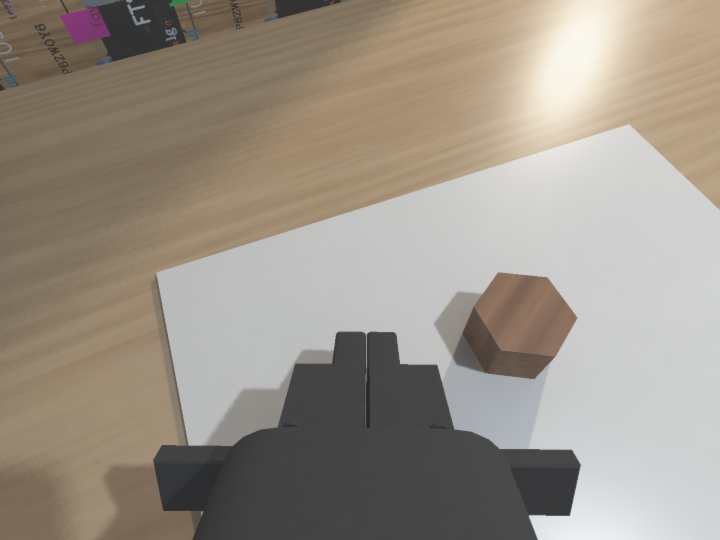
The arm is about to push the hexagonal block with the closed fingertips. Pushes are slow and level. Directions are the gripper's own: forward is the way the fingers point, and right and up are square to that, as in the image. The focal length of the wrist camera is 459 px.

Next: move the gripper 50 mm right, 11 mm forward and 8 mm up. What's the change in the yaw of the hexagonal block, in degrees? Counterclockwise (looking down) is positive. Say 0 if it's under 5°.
0
